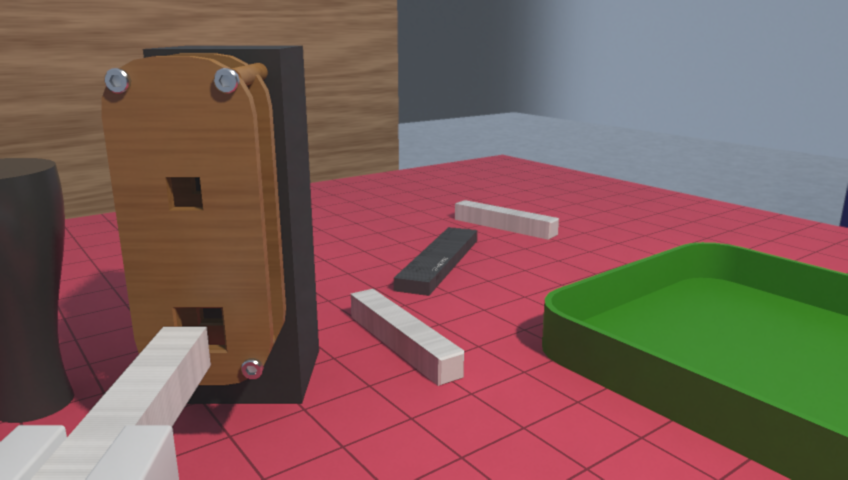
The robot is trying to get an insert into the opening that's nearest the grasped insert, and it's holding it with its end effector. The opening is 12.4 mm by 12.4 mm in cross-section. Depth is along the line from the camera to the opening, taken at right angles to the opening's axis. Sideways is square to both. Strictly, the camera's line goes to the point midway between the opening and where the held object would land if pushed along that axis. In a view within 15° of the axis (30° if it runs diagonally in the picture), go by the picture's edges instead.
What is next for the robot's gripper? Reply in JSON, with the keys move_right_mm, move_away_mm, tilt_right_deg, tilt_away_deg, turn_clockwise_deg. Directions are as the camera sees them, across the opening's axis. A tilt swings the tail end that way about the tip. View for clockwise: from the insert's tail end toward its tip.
{"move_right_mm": 0.2, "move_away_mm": -0.2, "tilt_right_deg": 0, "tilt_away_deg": 0, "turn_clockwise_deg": 0}
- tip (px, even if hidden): (188, 344)
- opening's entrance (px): (200, 330)
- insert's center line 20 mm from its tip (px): (158, 384)
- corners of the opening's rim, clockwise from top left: (174, 309), (220, 309), (225, 350), (179, 350)
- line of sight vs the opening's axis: 31°
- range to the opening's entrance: 19.0 cm
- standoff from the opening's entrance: 8.6 mm
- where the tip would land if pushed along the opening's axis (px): (199, 330)
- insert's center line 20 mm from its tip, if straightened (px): (158, 384)
